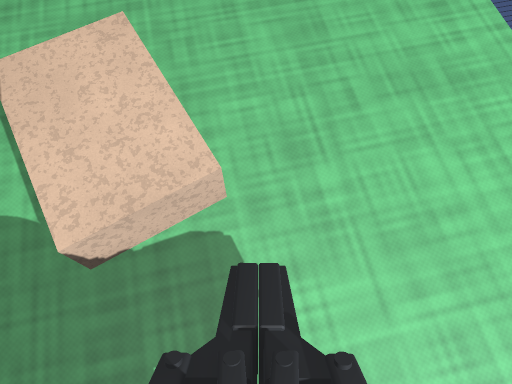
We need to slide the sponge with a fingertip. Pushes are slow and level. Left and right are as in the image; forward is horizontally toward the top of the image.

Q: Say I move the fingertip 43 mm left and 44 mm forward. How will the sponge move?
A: It slides along with almost no turn.

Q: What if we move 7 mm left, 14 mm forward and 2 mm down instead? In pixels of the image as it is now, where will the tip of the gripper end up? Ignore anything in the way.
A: (239, 255)

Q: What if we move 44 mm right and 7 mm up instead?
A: (377, 286)
